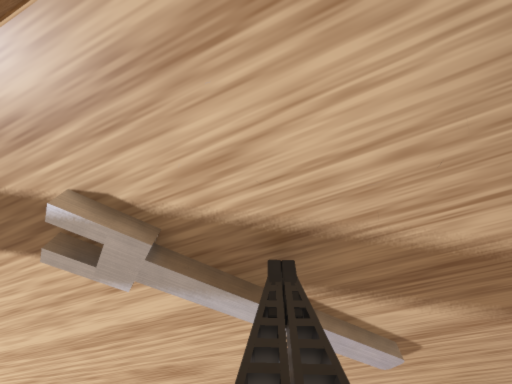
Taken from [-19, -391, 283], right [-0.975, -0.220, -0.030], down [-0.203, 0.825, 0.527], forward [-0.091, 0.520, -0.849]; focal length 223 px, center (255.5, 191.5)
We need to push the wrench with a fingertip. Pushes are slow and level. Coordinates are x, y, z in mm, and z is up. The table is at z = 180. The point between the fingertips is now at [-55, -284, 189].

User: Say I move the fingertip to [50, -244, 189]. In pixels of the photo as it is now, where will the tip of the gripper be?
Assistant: [111, 277]

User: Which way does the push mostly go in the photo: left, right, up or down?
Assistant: left

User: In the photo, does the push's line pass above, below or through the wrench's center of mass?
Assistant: Above it

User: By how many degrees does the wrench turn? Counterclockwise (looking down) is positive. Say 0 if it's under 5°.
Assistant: 16

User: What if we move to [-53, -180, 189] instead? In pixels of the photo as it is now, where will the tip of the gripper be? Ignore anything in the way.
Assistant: [244, 344]

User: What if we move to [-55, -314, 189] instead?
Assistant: [295, 231]

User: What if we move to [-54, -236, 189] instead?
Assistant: [260, 308]

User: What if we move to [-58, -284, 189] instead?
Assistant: [285, 266]
